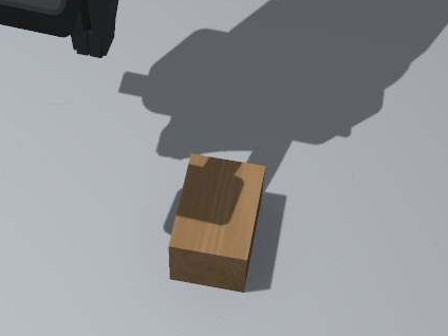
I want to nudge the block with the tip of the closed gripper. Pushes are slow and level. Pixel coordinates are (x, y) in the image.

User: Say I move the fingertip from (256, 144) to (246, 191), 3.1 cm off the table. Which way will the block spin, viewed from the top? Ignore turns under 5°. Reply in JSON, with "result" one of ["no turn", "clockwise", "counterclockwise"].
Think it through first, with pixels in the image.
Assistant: In the image, it goes mostly down.
The center of mass is at (217, 223). Projected to the push's height, it's at (217, 213).
The push's line passes right of the center of mass.
Pushing down, right of the center of mass, turns it clockwise.
Answer: {"result": "clockwise"}
